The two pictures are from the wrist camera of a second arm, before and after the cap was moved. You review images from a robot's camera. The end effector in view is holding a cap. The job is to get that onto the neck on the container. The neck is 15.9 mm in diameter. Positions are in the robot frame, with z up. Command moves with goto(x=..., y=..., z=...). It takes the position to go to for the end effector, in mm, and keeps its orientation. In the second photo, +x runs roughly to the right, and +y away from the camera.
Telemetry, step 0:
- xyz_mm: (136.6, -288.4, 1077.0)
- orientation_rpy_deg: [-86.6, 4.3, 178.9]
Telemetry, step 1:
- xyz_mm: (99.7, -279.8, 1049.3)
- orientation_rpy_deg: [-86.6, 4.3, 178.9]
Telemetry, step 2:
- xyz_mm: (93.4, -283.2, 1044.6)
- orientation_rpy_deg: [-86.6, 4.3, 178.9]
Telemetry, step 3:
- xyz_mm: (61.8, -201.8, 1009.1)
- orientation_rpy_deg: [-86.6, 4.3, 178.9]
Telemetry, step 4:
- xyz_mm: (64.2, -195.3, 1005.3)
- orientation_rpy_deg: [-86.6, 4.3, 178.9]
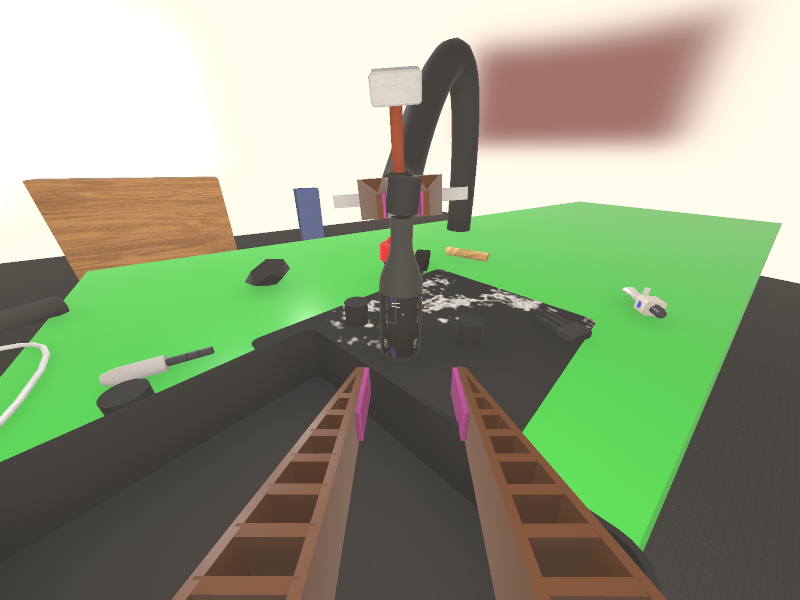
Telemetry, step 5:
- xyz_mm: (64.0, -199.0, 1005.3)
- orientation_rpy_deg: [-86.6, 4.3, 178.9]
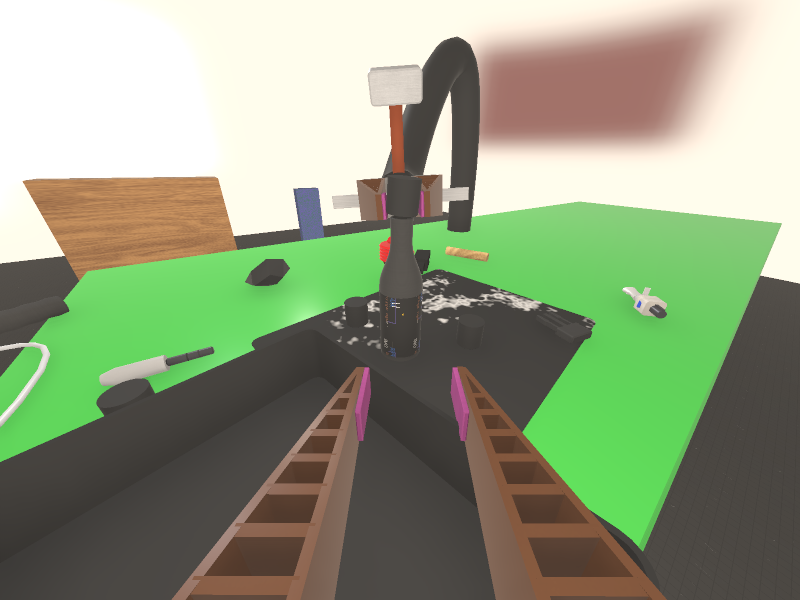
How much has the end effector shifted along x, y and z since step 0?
(-72.6, 89.4, -71.7)
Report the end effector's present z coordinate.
1005.3 mm
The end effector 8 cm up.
goto(x=64.0, y=-199.0, z=1085.3)
